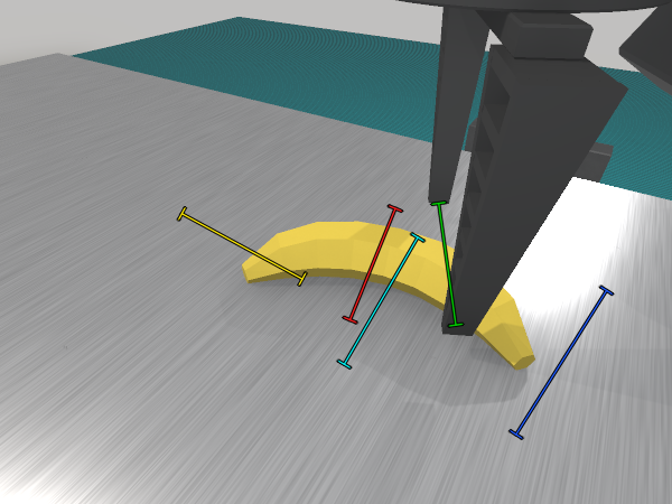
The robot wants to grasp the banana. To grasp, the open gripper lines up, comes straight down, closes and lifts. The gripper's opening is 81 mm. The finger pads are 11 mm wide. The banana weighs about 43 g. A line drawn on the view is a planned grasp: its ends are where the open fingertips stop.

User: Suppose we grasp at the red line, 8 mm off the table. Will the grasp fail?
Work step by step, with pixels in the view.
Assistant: Open fingertips: [349, 319] and [395, 208]
Way in: clear.
The fingers overlap it by 15 mm from their tips.
Width at the pads: 25 mm
Once gripped, the pads press on it head-on.
Weight: about 43 g
Center of mass: [388, 268], 10 mm horizontally from the middle of where it's gripped
The pads can hold that.
Answer: No
